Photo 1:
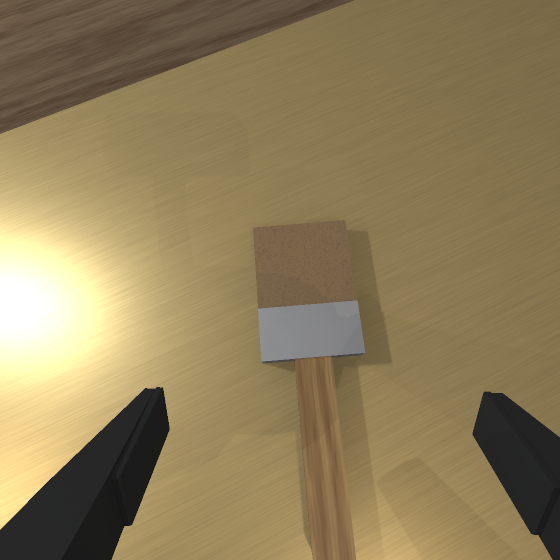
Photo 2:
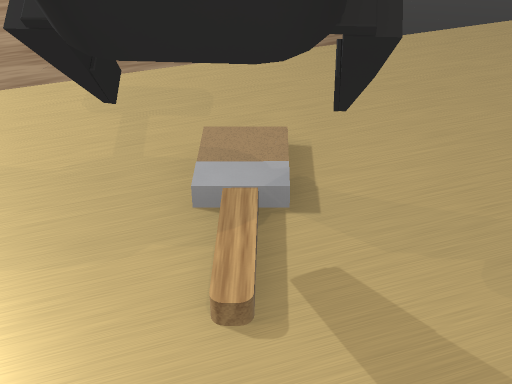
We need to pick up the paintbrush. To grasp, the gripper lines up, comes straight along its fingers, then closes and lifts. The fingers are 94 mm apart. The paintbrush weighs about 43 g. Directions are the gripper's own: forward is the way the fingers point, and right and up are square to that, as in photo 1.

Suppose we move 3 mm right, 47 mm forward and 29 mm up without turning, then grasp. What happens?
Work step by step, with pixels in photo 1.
Open fingertips: (202, 264) and (442, 265)
Their height above the table: 56 mm
Way in: clear.
Between the pads: nothing. They close 51 mm short of it.
Answer: The fingers miss it, and close on air.

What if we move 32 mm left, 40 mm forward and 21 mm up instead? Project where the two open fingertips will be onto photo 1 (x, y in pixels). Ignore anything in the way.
(111, 291) and (354, 292)

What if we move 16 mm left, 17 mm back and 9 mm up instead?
(79, 427) and (452, 433)

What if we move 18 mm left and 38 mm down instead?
(129, 493) and (401, 498)

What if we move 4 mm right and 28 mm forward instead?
(201, 355) and (452, 357)

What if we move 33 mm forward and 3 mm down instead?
(193, 354) and (434, 357)

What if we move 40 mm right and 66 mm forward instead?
(295, 309) and (497, 311)

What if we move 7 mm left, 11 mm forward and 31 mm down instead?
(169, 451) and (426, 456)
